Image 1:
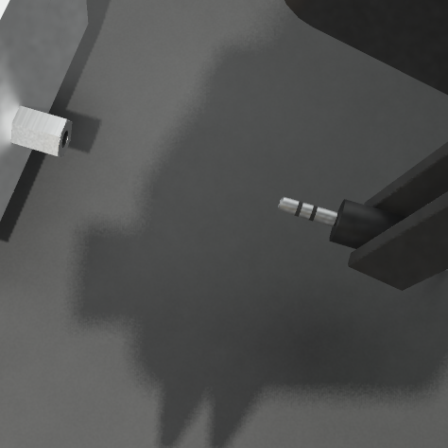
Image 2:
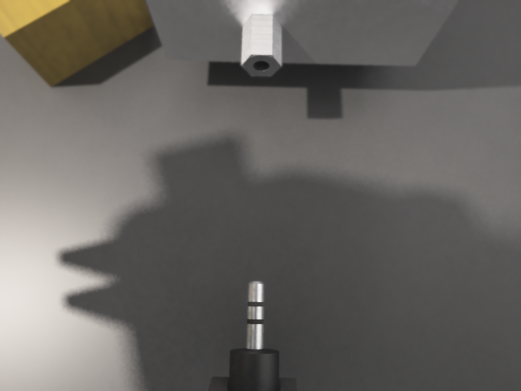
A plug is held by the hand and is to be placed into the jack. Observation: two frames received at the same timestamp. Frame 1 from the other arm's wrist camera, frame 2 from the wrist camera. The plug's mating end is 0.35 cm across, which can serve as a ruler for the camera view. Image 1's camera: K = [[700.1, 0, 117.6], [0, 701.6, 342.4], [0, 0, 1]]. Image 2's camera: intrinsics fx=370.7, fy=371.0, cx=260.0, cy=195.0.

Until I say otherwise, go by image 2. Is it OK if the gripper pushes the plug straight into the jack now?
Yes. It's lined up and straight, so push it straight in.
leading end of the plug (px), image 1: [279, 203]
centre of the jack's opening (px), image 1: [64, 138]
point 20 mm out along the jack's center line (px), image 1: [141, 161]
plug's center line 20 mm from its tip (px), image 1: [362, 227]
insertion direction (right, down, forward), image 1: [-0.94, -0.31, 0.12]
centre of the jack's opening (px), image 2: [261, 65]
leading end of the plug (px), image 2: [256, 281]
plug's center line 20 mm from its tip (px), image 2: [254, 382]
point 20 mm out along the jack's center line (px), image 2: [259, 136]
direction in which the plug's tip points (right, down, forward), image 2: [0.02, -0.96, 0.28]
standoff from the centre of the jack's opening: 54.6 mm
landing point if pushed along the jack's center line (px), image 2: [260, 66]
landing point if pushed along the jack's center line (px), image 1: [64, 139]
